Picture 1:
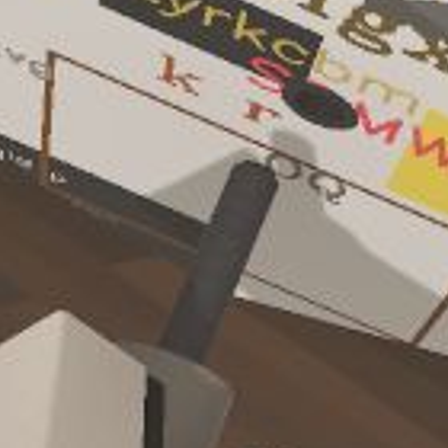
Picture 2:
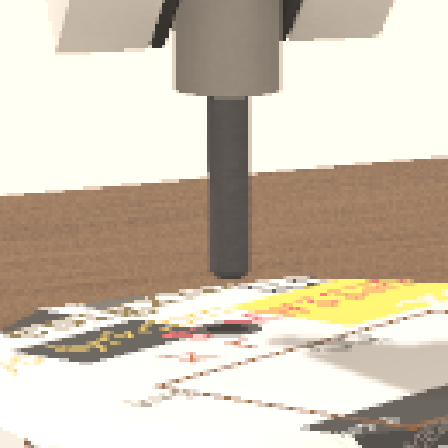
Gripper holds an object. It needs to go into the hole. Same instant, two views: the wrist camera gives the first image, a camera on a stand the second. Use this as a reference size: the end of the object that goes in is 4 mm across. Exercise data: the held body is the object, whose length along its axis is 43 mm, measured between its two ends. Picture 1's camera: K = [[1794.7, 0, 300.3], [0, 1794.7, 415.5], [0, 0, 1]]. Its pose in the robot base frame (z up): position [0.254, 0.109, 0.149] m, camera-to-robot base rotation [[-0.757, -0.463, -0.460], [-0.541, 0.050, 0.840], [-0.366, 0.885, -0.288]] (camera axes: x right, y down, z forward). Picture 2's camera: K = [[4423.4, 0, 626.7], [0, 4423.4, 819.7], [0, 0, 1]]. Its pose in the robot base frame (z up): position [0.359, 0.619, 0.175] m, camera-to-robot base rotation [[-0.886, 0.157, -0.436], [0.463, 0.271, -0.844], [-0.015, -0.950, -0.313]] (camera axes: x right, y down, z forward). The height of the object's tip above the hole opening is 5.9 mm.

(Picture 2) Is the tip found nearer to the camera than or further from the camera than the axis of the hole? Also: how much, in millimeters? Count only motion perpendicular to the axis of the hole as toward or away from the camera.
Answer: 3.7 mm nearer
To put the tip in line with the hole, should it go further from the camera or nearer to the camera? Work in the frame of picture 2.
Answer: further
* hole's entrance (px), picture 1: [319, 106]
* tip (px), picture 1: [258, 169]
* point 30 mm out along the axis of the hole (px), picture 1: [173, 443]
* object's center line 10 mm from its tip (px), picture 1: [211, 280]
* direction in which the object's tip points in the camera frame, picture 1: [0.36, -0.90, 0.26]
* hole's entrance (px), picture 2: [228, 329]
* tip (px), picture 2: [229, 276]
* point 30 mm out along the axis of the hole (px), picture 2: [214, 18]
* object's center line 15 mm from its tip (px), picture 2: [228, 120]
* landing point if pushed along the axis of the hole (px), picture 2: [232, 336]
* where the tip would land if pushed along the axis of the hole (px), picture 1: [285, 107]
